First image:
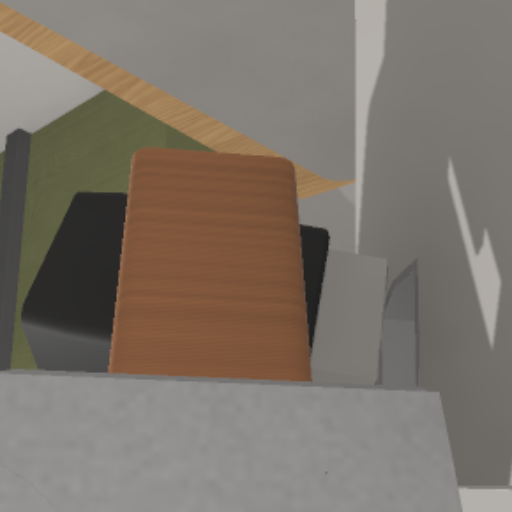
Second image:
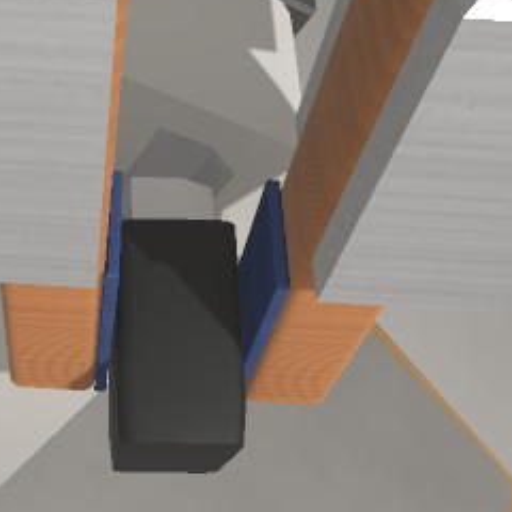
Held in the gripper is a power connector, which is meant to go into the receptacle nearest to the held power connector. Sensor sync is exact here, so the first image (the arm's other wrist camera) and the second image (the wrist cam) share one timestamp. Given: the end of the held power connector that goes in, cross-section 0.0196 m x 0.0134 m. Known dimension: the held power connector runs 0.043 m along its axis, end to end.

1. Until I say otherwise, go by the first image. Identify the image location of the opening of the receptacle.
(397, 356)
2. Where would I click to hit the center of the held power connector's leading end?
(372, 346)
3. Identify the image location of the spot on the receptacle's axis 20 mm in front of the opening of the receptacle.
(250, 349)
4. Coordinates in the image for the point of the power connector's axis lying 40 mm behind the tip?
(85, 293)
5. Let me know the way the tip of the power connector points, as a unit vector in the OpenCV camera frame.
[0.98, 0.19, -0.05]
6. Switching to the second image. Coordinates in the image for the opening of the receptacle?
(169, 187)
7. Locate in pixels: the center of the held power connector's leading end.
(165, 207)
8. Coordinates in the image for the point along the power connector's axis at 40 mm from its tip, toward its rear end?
(172, 438)
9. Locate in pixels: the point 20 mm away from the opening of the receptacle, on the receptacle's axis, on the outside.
(169, 282)
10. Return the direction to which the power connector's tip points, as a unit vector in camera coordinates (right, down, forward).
[0.01, -0.95, 0.31]
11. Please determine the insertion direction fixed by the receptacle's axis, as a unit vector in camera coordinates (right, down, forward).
[0.05, -0.86, 0.50]
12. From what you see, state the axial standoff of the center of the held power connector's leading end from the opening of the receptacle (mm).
3.4 mm
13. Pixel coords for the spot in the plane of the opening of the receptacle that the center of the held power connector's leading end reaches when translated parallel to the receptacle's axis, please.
(165, 192)
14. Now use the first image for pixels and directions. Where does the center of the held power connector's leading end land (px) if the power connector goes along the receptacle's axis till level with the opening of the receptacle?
(397, 347)
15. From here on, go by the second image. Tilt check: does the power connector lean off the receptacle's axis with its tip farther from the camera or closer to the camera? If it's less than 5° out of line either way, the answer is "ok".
closer
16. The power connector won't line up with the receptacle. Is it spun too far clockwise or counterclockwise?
It's spun 23° too far counterclockwise.
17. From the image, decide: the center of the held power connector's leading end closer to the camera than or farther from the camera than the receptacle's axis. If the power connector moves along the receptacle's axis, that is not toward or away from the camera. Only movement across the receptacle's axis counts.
farther
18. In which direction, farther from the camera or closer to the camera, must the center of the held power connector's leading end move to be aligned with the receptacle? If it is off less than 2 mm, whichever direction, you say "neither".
neither
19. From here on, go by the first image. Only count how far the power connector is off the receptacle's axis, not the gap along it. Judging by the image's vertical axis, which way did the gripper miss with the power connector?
Up
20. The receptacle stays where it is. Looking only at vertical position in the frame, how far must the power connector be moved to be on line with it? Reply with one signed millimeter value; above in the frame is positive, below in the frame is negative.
-1.3 mm
